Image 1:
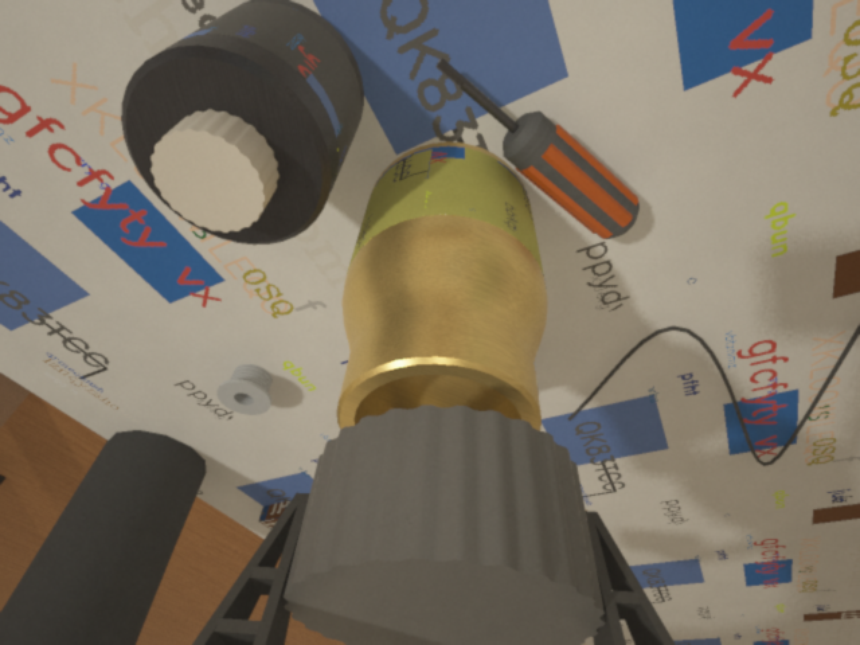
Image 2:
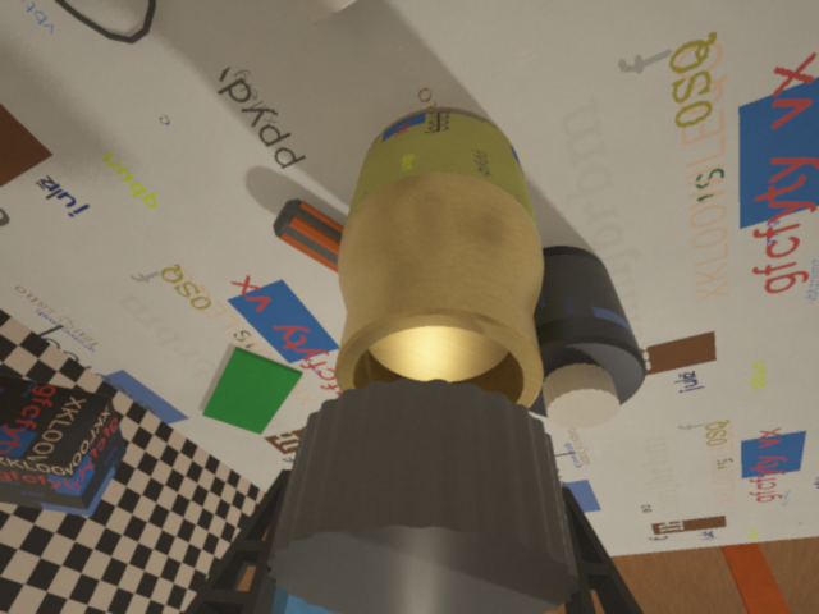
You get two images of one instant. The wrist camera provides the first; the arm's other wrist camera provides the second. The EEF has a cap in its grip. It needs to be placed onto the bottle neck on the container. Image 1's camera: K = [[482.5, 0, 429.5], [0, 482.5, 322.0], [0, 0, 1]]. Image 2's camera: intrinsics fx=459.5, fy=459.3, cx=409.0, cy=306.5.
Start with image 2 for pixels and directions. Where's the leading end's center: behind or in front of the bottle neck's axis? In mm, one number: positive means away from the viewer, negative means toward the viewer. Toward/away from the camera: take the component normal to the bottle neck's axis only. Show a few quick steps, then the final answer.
Image 2: leading end at [424, 455], bottle neck at [437, 386]
Image 1: leading end at [446, 483], bottle neck at [437, 429]
Let g be the gap along the axis, d the offset away from image 2's camera, and s the offset to the right in image 2
s ≈ -2.7 mm
In image 2 it looks 16.5 mm out along the axis: 0.8 g + 0.6 d + 0.01 s = 16.5
In image 1 it looks 12.1 mm out along the axis: 0.83 g - 0.56 d + 0.02 s = 12.1
Solving: g = 17.5 mm, d = 4.2 mm
So: 4.2
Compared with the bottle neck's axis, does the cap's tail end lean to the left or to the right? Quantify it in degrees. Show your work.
Leading end at [424, 455]
20 mm back along its center line: [421, 543]
If it were straight, that would be at [421, 543]
The difference has a component of 0.0 px to the right
At about 4.8 px/mm, that's 0.0 / 4.8 = 0.0 mm
Its tail end leans asin(0.0 / 20) = 0° that way
So: 0°
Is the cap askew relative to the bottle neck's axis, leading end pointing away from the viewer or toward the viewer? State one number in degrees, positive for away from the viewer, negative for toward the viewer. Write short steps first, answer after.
If it were straight, the cap would be seen about 61° from end-on
It's seen about 61° from end-on
Its tail end leans 61 - 61 = 0°
So: 0
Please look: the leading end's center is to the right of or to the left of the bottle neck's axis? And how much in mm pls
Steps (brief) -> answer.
Leading end at [424, 455], bottle neck at [437, 386]
Gap along the axis ≈ 17.5 mm
Pushed straight on, it lands at [426, 395]
Its miss has a component of 10.4 px to the left
Scale that way ≈ 3.78 px/mm
Offset = 10.4 / 3.78 = 2.8 mm
So: left, 2.8 mm
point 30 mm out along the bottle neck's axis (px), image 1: [431, 545]
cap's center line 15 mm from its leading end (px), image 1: [443, 549]
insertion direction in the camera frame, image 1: [0.06, -0.68, 0.73]
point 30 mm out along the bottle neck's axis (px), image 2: [435, 499]
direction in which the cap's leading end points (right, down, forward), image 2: [0.06, -0.68, 0.73]
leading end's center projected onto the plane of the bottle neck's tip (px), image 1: [448, 420]
